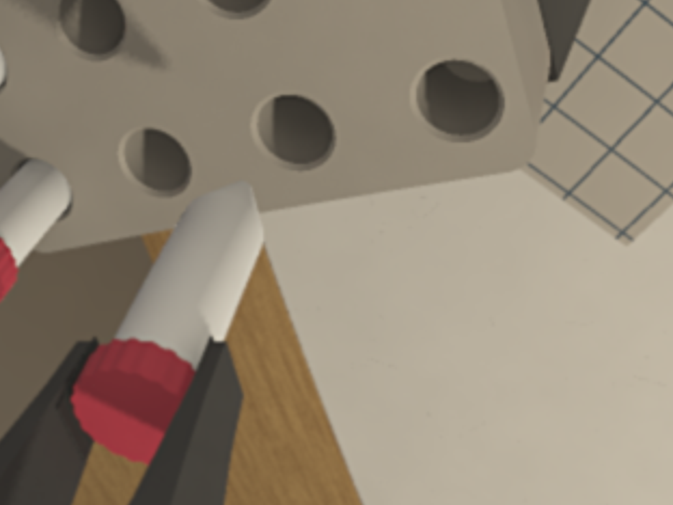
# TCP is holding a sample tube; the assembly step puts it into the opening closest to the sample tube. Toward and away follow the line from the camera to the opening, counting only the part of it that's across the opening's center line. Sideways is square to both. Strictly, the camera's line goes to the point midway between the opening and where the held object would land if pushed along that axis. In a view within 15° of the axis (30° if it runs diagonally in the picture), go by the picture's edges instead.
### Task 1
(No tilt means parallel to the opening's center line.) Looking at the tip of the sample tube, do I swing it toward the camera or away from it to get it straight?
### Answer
Toward

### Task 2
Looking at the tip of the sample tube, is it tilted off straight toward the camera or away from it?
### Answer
Away

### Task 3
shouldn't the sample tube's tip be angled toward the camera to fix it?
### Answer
yes

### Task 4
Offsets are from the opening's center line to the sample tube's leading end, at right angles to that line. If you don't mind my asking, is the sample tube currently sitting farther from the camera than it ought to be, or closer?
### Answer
farther

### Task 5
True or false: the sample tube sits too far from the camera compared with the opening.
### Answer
True

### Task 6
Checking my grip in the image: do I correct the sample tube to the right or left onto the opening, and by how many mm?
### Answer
Right, 3.2 mm

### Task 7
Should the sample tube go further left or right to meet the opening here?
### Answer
right

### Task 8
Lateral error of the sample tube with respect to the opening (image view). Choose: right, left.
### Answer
Left

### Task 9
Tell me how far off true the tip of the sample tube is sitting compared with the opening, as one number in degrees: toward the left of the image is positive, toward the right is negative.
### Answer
4°

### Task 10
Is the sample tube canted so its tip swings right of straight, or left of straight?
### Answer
Left

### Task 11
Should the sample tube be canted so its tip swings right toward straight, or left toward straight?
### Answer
Right
